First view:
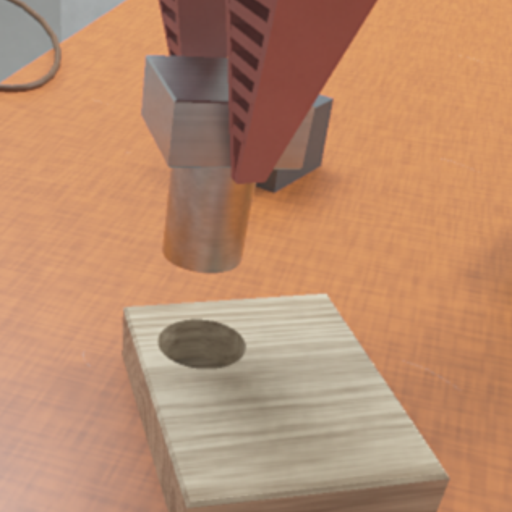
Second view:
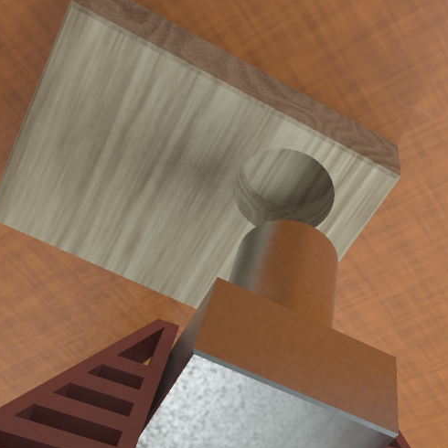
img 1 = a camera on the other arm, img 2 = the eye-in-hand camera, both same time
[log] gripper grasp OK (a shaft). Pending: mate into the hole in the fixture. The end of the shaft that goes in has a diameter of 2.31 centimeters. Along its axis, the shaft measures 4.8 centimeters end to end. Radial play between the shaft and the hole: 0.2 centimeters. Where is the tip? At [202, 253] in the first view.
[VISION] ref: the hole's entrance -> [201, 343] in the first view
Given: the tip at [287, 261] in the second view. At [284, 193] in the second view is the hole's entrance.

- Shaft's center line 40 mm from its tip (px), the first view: [222, 111]
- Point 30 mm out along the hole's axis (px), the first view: [210, 254]
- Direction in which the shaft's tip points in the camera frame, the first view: [-0.10, 0.75, 0.65]
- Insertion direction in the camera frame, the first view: [-0.05, 0.74, 0.67]
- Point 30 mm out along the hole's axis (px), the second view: [268, 262]
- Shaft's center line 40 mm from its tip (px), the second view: [257, 413]
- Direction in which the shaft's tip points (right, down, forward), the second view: [0.03, -0.47, 0.88]
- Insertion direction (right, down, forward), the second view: [0.01, -0.44, 0.90]
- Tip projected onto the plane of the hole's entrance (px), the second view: [299, 195]
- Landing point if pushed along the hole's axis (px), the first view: [194, 336]
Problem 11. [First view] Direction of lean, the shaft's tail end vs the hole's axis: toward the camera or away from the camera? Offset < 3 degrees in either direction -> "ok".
ok
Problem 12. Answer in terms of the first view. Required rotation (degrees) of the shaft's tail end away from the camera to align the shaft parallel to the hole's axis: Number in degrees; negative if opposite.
-1
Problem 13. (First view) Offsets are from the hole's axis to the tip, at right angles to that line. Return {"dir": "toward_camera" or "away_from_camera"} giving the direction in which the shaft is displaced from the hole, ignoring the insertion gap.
{"dir": "away_from_camera"}
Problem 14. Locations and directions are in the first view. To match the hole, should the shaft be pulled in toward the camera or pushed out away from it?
Pulled in
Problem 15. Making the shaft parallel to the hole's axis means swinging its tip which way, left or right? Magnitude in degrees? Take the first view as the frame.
Right, 2 degrees
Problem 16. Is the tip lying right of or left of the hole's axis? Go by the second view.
Right
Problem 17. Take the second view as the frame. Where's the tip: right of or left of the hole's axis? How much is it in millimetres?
Right, 4 mm
